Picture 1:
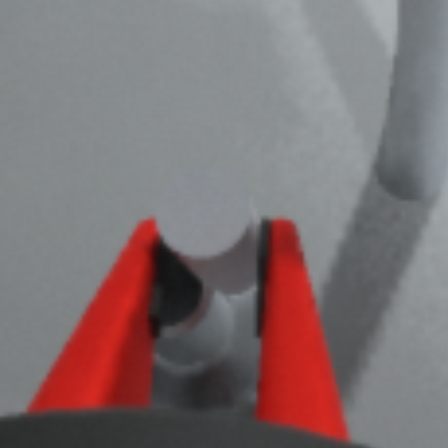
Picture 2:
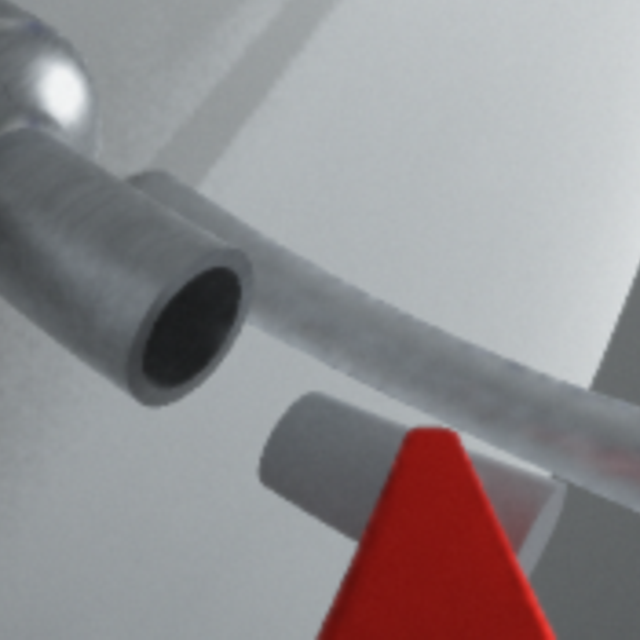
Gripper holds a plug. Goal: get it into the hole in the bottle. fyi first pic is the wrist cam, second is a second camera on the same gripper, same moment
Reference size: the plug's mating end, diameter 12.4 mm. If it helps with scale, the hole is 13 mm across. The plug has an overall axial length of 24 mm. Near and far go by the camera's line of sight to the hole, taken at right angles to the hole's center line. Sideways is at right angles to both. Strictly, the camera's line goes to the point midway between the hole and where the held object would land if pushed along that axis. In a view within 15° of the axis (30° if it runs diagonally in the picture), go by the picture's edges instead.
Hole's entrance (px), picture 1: (163, 288)
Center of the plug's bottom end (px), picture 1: (232, 261)
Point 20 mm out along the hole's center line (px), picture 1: (140, 255)
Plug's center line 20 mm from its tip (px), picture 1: (208, 220)
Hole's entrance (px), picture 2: (194, 329)
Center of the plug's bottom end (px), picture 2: (294, 439)
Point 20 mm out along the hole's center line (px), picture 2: (390, 441)
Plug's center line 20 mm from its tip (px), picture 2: (489, 531)
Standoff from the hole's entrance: 8.9 mm
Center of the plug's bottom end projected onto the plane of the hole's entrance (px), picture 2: (218, 394)
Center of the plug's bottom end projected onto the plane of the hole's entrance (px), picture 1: (237, 275)
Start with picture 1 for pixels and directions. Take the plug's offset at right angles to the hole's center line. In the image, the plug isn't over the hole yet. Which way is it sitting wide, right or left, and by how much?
Right, 11.7 mm
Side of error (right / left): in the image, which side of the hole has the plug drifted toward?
Right
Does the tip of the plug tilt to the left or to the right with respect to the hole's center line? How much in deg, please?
Right, 3 degrees
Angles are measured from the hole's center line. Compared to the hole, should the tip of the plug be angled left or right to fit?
Left.
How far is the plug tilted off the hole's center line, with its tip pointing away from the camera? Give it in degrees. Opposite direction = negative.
-2
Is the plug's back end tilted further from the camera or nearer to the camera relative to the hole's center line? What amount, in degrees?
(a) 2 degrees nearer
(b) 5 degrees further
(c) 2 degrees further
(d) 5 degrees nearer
c
